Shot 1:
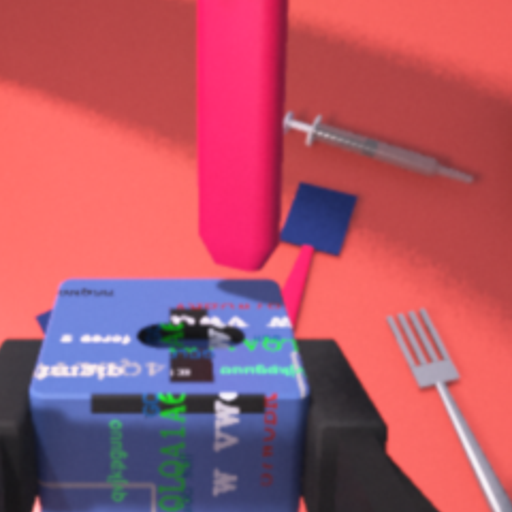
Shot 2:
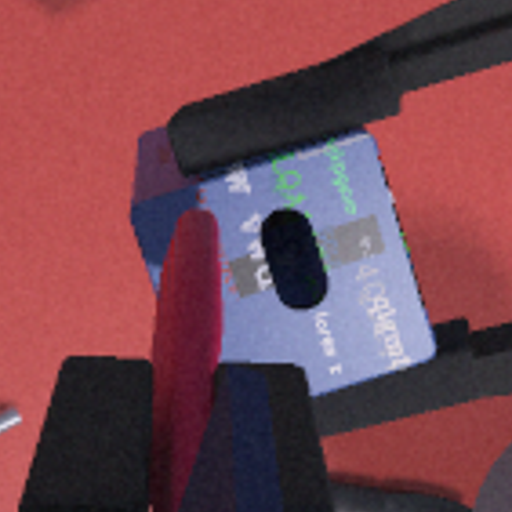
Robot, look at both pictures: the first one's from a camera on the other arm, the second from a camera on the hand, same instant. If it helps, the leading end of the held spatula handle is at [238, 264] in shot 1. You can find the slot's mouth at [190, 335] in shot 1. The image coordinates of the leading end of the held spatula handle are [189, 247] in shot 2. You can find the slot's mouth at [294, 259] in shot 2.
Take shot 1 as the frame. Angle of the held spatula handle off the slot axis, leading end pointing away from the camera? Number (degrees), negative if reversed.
-1.9
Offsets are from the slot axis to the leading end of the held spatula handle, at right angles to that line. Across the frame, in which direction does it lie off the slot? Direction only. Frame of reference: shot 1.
right
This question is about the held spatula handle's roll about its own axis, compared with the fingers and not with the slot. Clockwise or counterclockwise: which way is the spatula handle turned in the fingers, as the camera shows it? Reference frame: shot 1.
clockwise
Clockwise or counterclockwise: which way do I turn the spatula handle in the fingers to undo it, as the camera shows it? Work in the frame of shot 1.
counterclockwise
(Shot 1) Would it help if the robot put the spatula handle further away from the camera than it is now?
No
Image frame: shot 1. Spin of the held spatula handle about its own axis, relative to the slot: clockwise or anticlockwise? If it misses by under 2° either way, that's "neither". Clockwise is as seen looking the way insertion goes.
Clockwise
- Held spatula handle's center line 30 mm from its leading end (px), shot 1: [241, 44]
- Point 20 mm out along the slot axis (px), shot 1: [192, 187]
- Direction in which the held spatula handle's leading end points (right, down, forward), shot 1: [0.02, 0.92, 0.39]
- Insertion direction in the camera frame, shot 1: [0.00, 0.91, 0.42]
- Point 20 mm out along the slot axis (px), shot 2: [309, 296]
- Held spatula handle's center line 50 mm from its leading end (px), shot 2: [184, 373]
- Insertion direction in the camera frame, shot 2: [-0.01, -0.25, 0.97]
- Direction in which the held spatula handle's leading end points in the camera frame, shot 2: [0.02, -0.27, 0.96]
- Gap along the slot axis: 4.8 mm
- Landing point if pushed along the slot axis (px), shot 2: [188, 239]
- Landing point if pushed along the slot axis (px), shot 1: [236, 295]
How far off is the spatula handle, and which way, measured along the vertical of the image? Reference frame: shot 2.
2.7 mm toward the top
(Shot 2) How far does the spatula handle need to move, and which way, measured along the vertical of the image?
2.7 mm toward the bottom
